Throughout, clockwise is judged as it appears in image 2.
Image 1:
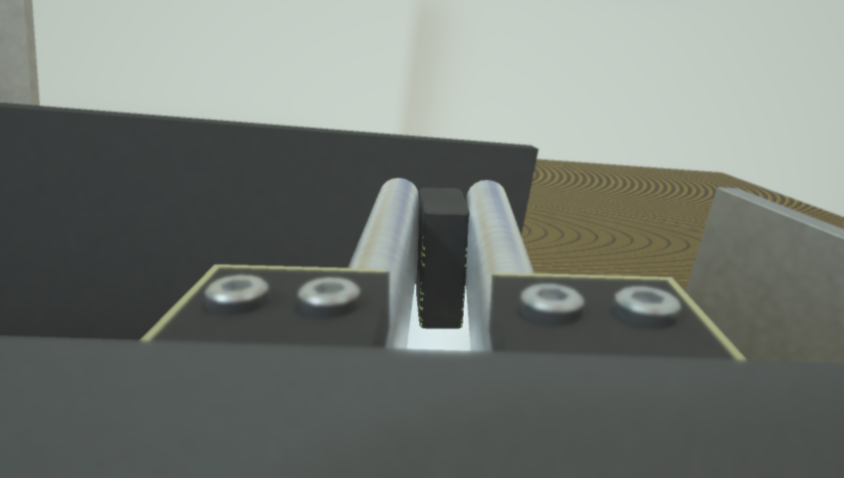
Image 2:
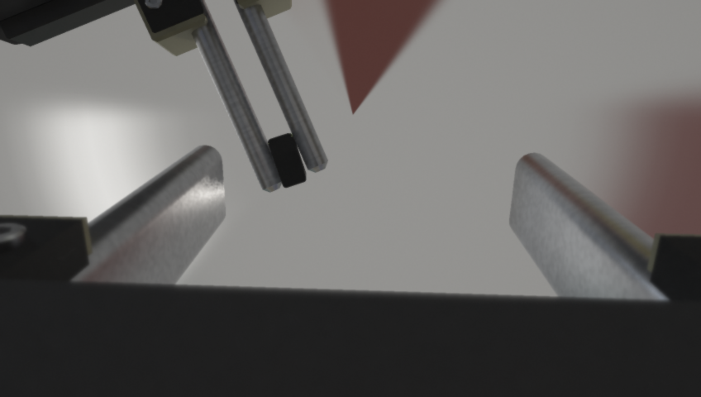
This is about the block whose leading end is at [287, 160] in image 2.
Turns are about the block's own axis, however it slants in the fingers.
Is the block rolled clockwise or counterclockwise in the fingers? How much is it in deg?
5.0° clockwise
